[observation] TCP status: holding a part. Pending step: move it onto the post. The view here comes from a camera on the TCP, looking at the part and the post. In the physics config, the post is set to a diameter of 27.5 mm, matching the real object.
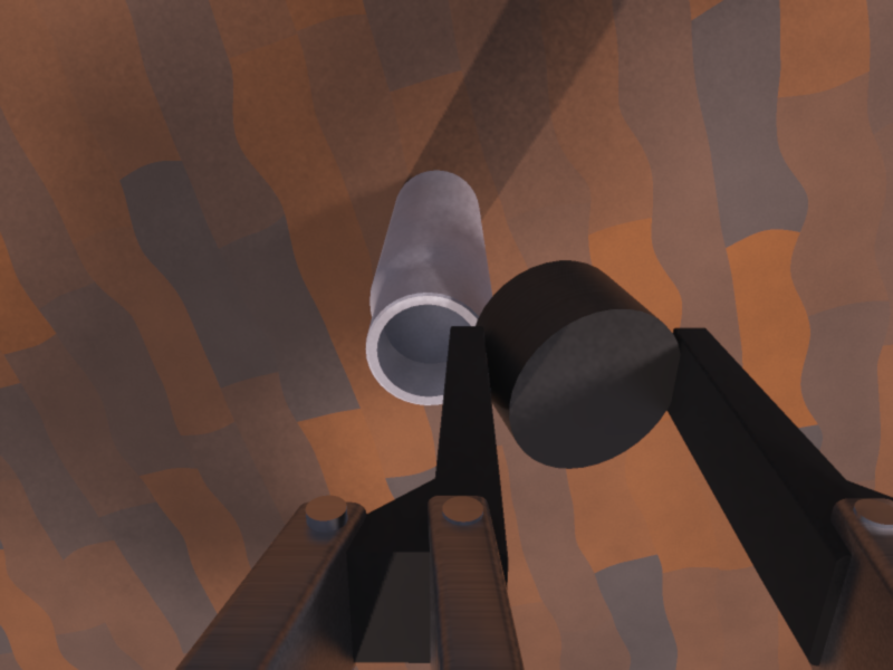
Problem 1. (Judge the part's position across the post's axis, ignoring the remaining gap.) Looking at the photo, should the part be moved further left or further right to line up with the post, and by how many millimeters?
Further left, 25.6 mm
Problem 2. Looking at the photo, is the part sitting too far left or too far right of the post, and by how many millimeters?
Too far right, 25.6 mm
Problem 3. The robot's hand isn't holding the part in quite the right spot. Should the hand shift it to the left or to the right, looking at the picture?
It should shift it to the left.
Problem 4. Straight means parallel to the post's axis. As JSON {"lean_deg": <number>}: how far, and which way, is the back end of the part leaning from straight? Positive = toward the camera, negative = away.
{"lean_deg": -8}
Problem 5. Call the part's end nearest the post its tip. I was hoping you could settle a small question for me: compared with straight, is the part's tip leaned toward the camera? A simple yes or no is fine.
Yes
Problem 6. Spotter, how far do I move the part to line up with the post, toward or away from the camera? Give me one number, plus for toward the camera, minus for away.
-4.6 mm
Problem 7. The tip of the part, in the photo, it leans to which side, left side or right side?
left
